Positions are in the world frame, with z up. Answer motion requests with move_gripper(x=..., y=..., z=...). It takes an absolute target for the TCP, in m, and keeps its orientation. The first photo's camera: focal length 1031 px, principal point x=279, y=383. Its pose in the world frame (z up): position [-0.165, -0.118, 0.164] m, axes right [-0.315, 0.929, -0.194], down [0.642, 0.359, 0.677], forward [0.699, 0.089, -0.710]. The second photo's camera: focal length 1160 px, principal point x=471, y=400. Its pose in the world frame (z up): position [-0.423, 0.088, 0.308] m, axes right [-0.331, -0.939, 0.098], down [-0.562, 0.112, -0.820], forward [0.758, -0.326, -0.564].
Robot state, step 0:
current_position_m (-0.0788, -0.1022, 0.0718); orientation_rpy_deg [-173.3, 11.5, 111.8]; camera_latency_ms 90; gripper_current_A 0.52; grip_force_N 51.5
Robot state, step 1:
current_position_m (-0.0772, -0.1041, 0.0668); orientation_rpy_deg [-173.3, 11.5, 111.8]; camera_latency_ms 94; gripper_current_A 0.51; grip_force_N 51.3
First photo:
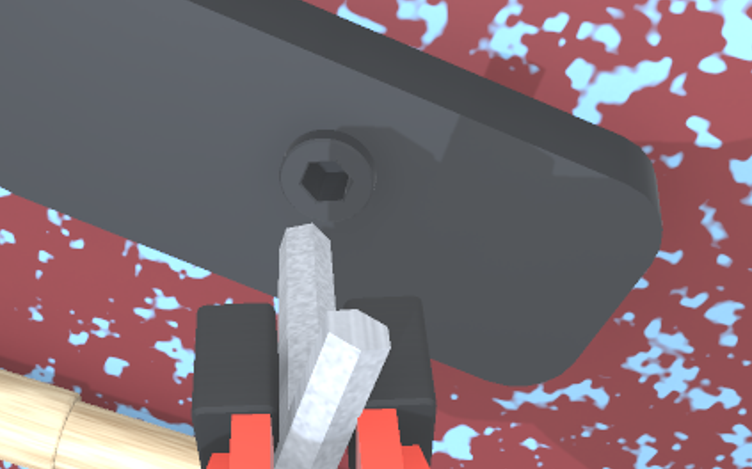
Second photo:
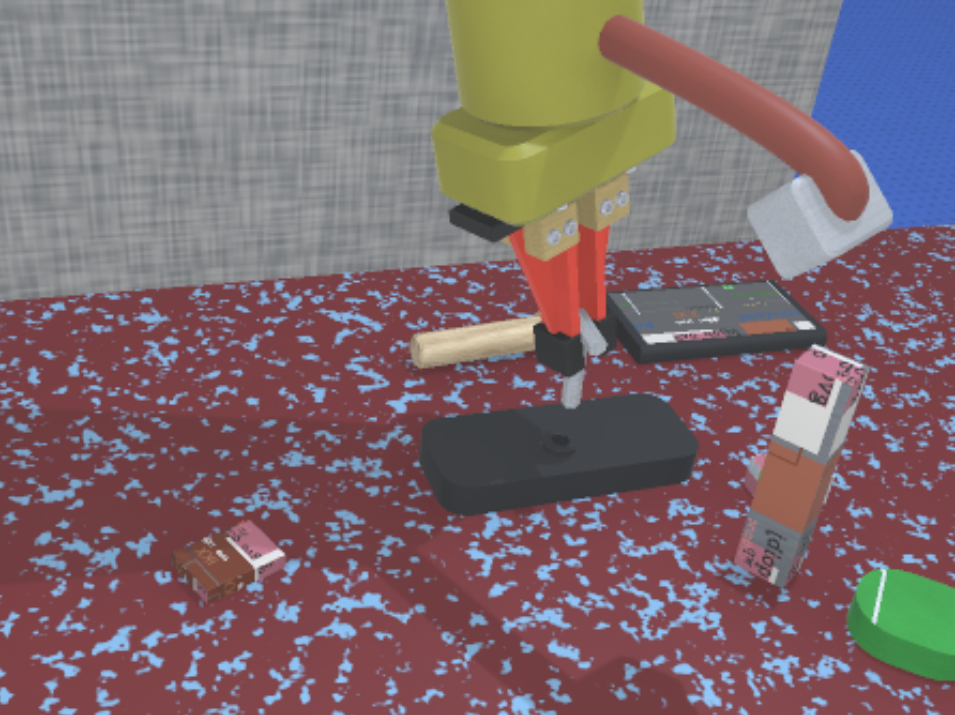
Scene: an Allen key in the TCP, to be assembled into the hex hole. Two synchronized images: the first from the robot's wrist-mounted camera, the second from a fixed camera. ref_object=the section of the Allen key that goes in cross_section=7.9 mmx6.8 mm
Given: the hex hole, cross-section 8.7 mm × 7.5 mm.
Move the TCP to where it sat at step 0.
move_gripper(x=-0.0788, y=-0.1022, z=0.0718)

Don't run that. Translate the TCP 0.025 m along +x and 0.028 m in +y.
move_gripper(x=-0.0522, y=-0.0761, z=0.0668)

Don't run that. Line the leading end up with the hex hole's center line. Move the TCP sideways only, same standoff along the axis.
move_gripper(x=-0.0753, y=-0.1034, z=0.0668)
